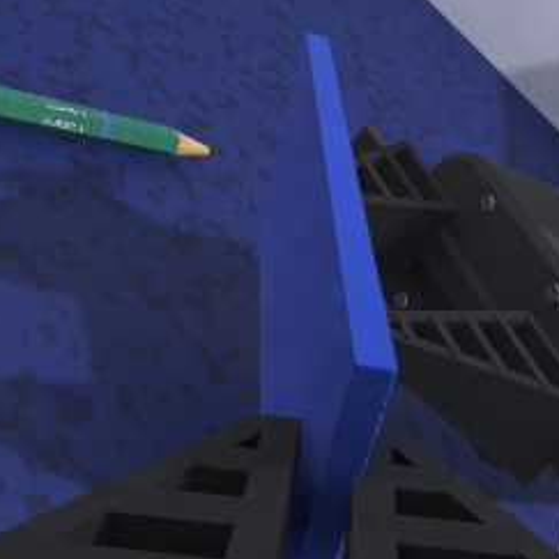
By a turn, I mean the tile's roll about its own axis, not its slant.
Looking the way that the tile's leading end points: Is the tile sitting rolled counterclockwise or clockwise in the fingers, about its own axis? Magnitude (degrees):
Clockwise, 8.7 deg
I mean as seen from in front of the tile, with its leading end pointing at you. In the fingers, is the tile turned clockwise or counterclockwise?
Counterclockwise
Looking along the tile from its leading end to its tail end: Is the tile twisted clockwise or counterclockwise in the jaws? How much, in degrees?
Counterclockwise, 8.7 deg
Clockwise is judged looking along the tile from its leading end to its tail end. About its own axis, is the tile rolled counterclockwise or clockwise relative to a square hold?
Counterclockwise
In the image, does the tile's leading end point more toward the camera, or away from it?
Away
